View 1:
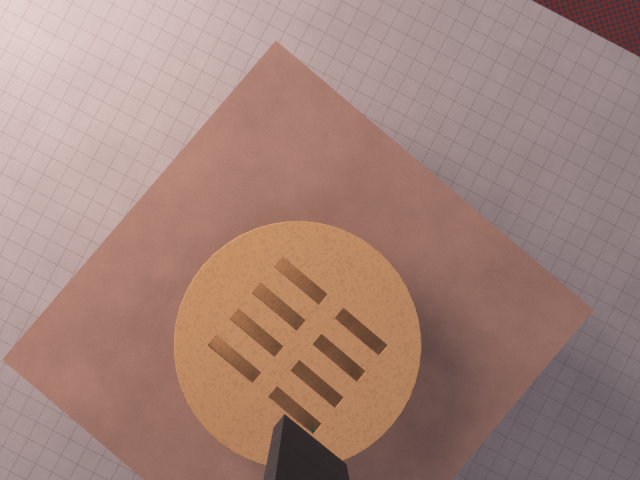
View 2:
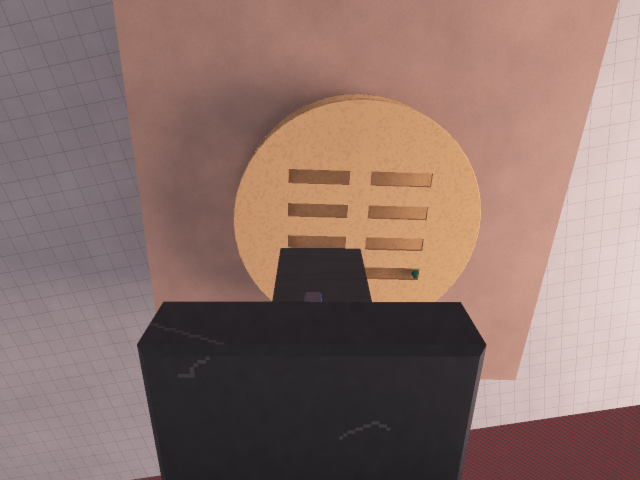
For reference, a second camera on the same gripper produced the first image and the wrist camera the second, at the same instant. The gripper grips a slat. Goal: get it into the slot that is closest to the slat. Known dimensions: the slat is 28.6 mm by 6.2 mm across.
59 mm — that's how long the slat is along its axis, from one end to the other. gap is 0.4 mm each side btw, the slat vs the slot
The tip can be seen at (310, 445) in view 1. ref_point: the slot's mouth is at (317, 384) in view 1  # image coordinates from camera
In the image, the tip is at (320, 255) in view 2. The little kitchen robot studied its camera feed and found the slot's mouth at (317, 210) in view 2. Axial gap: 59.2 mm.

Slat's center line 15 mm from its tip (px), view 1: (310, 465)
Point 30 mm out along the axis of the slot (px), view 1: (317, 407)
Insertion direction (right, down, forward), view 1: [-0.01, 0.01, 1.00]
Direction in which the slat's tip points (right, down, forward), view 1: [-0.03, 0.04, 1.00]
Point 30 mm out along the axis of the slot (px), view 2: (318, 234)
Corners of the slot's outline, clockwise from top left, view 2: (287, 203), (348, 204), (347, 218), (287, 216)
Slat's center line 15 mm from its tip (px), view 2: (321, 276)
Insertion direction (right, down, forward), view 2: [-0.01, -0.40, 0.92]
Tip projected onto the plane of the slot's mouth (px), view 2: (318, 202)
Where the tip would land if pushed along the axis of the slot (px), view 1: (311, 390)

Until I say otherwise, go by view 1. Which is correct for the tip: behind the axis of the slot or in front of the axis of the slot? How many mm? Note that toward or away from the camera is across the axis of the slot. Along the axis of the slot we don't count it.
Behind, 2.9 mm

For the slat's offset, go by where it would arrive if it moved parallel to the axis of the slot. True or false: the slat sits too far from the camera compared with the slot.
True

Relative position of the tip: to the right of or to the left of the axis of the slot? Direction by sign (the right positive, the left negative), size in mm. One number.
-2.8

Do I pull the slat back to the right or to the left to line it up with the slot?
right

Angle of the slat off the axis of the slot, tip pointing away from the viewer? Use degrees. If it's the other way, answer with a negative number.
1.6

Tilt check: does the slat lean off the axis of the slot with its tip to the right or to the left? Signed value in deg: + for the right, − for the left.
-1.3

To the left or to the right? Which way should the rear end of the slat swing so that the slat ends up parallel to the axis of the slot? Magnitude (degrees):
Left, 1.3°
